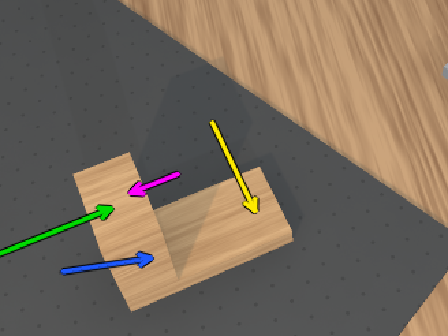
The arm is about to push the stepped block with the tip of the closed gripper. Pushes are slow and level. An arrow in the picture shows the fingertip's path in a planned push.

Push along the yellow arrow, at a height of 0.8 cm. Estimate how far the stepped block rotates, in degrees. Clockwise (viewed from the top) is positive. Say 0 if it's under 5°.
29
